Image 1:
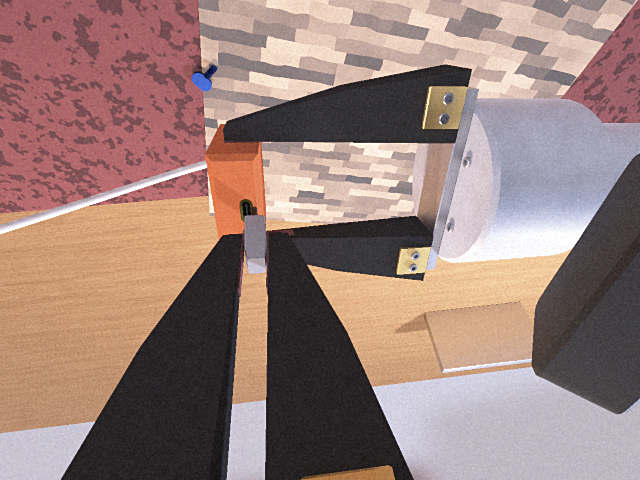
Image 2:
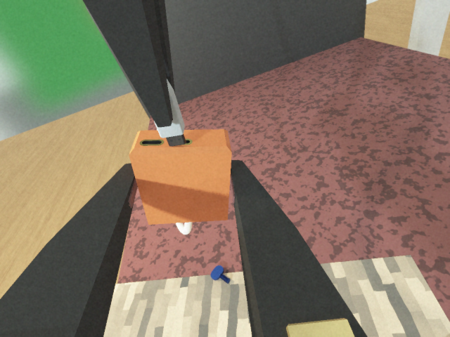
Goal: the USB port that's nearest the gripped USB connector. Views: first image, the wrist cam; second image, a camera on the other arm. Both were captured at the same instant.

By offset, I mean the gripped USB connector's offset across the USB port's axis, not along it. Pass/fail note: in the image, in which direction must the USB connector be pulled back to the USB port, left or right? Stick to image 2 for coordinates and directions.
Right
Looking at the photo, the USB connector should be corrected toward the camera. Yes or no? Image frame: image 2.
No
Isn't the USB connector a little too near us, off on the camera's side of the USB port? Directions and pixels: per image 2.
Yes
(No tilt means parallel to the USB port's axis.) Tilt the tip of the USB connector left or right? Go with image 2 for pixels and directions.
Left
